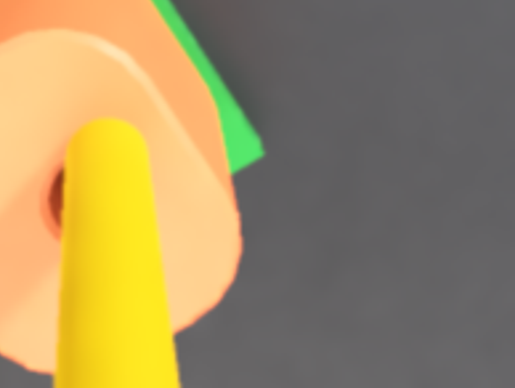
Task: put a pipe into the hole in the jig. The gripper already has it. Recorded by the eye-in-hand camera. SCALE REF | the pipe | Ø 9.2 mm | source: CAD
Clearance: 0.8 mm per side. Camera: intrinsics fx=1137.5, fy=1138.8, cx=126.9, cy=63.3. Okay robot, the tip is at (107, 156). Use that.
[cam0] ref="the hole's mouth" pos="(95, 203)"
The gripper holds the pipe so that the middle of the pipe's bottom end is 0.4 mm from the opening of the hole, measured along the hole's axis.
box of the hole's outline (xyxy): [47, 159, 142, 246]
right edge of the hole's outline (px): (142, 207)
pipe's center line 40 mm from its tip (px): (114, 350)
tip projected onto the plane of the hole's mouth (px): (107, 155)
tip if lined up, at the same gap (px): (94, 205)

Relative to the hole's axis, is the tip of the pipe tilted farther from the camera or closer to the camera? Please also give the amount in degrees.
closer, 1°

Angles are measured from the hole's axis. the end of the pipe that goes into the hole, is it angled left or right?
left

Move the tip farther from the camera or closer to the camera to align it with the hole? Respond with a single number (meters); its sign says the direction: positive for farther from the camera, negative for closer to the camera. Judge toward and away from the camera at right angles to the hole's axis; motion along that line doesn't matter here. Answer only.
0.0060

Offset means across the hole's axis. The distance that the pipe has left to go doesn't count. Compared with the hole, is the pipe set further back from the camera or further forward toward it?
Further forward

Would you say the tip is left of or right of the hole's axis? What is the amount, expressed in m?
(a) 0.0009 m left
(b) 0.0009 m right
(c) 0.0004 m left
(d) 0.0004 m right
b
